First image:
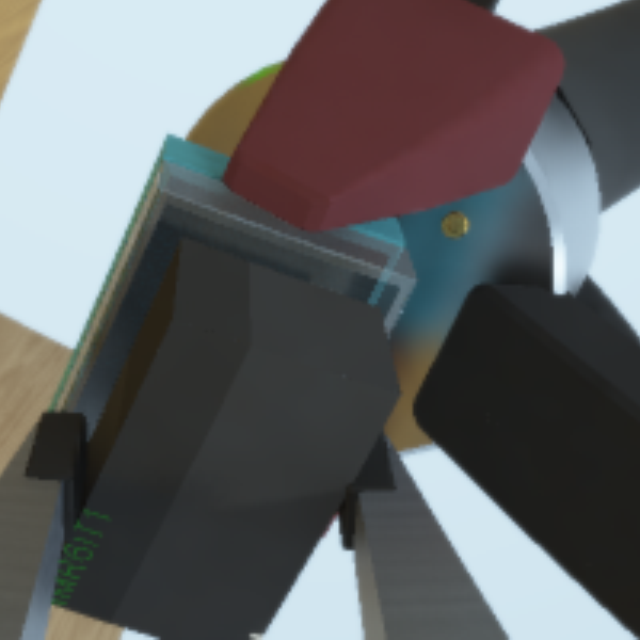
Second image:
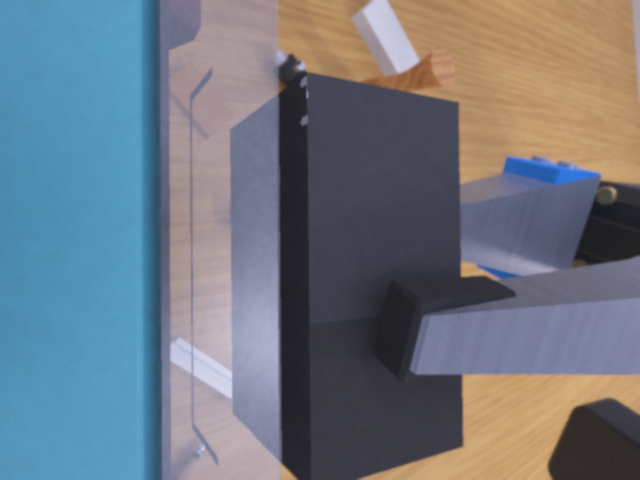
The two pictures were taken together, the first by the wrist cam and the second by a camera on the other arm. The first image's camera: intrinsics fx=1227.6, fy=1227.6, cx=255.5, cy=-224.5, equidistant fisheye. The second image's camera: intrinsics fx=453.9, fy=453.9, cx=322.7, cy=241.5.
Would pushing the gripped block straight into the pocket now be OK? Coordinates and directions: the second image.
Yes. It's lined up and straight, so slide it straight in.
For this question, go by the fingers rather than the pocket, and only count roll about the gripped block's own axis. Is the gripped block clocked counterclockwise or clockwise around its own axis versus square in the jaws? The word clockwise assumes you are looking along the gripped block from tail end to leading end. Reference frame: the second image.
clockwise
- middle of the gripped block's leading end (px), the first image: [214, 411]
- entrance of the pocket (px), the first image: [211, 401]
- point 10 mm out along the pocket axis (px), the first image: [209, 439]
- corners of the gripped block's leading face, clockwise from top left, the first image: [181, 236], [379, 306], [245, 560], [61, 500]
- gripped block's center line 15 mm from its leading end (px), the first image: [213, 474]
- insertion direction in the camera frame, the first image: [-0.01, -0.03, 1.00]
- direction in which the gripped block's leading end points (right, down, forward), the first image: [-0.01, -0.04, 1.00]
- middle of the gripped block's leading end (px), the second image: [262, 275]
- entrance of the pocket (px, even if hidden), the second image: [223, 264]
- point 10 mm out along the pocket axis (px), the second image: [294, 262]
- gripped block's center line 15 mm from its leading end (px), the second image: [356, 271]
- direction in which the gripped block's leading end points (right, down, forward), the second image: [-0.87, 0.00, -0.49]
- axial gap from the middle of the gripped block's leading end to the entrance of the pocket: 5.3 mm
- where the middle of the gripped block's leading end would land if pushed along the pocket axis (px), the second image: [223, 277]
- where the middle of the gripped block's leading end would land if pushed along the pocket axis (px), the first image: [215, 391]
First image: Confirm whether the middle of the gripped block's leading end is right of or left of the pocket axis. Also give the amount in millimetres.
0.5 mm right
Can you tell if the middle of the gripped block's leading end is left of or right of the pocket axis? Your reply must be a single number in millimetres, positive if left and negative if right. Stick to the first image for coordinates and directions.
-0.5
